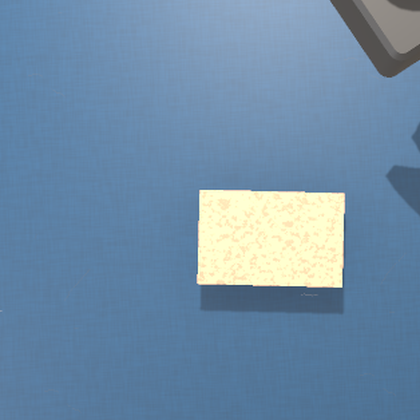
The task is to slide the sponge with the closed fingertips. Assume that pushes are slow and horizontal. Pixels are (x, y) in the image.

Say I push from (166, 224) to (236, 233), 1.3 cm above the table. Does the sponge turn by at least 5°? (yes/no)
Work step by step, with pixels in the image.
In the image, it goes mostly right.
The center of mass is at (271, 237).
The push's line passes through the center of mass.
Pushing right, through the center of mass, slides it with almost no turn.
Answer: no
